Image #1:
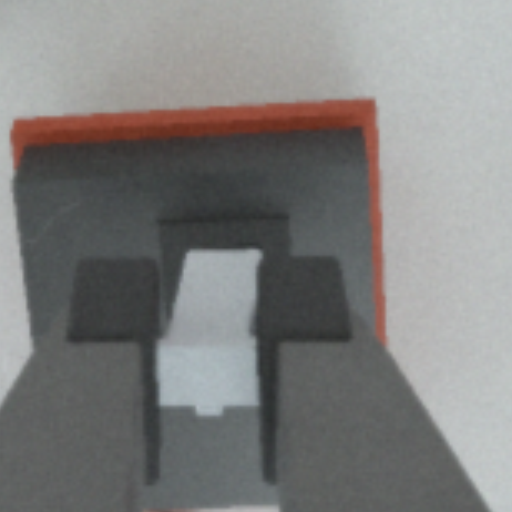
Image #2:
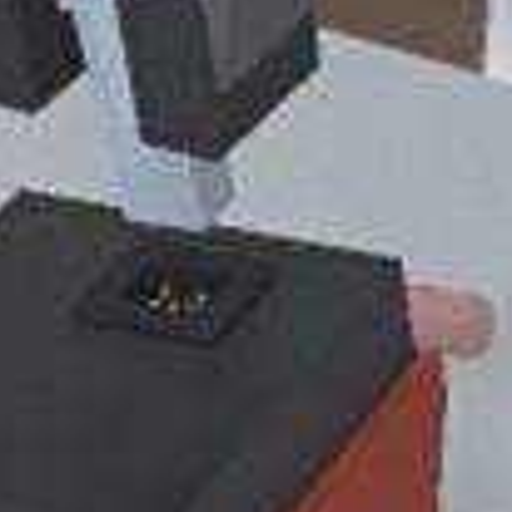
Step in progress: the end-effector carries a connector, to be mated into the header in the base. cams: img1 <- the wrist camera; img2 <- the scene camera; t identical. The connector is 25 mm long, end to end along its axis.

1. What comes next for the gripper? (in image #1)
Tilt the connector's tail end 3° to the right, pivoting on its tip. Shift the connector 3 mm away from the viewer. Then guide it straight in.
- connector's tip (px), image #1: (226, 274)
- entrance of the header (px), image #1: (226, 270)
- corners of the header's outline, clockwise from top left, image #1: (186, 247), (262, 244), (266, 293), (191, 296)
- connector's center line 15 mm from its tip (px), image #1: (215, 333)
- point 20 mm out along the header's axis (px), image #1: (222, 350)
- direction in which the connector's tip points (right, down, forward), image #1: [0.16, -0.35, 0.92]
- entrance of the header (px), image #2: (175, 287)
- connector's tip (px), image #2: (181, 210)
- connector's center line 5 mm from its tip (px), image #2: (171, 165)
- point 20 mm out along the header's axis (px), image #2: (139, 109)
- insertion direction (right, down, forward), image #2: [0.05, 0.78, 0.63]
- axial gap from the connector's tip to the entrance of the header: 7 mm
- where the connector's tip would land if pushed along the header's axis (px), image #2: (194, 270)
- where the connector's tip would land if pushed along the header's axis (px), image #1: (227, 248)
